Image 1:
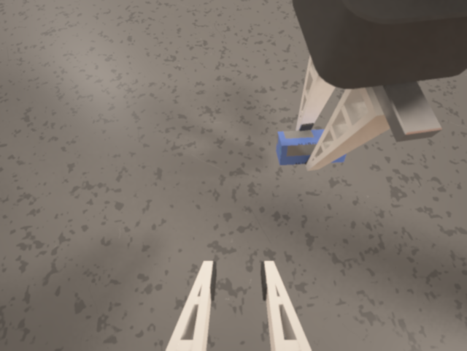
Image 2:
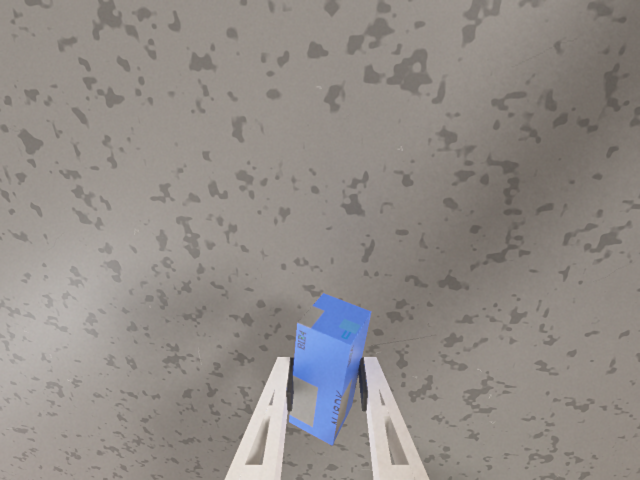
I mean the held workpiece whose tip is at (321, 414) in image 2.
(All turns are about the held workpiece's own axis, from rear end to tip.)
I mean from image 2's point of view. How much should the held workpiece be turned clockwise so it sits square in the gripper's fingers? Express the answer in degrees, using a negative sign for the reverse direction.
-26
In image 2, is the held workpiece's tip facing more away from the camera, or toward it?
Away
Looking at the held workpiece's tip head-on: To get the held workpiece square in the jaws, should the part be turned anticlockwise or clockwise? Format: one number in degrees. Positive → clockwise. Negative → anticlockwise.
26
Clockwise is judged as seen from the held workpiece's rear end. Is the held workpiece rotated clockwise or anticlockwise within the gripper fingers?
Clockwise
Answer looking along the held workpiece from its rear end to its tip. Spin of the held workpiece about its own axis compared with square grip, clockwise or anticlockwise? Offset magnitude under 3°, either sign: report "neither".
Clockwise
